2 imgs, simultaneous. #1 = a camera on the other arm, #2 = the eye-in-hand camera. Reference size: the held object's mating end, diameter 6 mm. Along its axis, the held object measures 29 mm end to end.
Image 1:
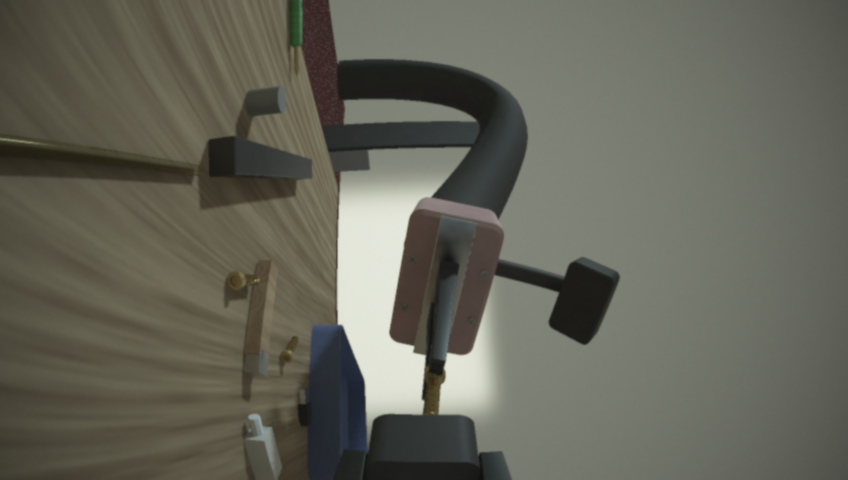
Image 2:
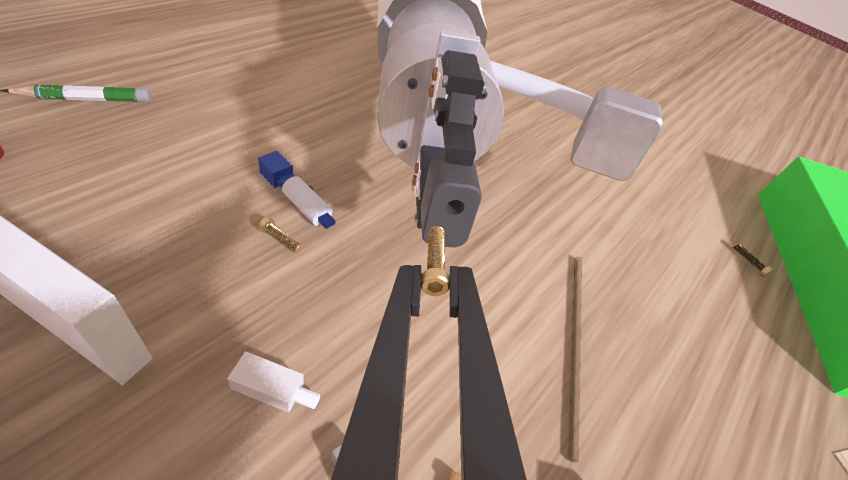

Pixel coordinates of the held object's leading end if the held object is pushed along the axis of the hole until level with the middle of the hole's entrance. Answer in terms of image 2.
(435, 212)

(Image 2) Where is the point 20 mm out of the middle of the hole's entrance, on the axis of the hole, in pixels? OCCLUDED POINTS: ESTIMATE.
(459, 244)

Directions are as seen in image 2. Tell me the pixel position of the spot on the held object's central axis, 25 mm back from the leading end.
(435, 279)

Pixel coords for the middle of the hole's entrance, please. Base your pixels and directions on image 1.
(441, 430)

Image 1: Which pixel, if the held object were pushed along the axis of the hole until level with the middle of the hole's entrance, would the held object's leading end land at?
(430, 442)

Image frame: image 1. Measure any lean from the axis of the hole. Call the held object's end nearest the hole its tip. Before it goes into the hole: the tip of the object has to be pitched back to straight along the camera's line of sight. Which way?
Away from the lens

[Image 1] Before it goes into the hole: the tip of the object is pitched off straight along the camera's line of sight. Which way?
Toward the lens

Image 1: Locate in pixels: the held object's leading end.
(430, 418)

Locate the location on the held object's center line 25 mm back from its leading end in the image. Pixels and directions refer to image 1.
(434, 377)

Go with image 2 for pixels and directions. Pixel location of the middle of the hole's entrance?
(455, 207)

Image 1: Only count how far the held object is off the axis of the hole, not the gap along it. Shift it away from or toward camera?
Toward

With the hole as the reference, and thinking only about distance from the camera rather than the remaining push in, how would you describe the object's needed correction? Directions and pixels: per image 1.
Closer to the camera

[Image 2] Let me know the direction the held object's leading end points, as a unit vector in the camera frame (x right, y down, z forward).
[0.04, -0.62, 0.78]

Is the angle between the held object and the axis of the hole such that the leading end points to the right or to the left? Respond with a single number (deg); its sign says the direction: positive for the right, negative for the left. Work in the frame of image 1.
-4.6

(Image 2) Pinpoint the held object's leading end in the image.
(436, 232)

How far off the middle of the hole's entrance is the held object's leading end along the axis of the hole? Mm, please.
11.2 mm

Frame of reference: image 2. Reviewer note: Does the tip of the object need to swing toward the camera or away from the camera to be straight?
The tip needs to swing 6.0° toward the camera.
